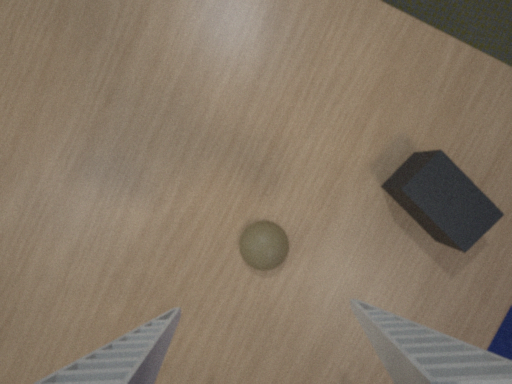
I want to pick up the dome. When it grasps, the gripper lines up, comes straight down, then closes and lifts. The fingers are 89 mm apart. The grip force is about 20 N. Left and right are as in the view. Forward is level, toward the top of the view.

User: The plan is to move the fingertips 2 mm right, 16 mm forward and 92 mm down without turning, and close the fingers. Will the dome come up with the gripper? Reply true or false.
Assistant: false

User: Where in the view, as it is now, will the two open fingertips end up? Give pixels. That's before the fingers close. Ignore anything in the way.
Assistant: (209, 240) and (318, 235)

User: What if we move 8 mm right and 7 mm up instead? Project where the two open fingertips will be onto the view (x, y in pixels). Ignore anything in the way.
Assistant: (194, 318) and (371, 309)

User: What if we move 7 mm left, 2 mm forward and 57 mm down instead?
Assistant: (189, 271) and (315, 265)

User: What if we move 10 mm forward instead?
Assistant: (180, 293) and (350, 285)
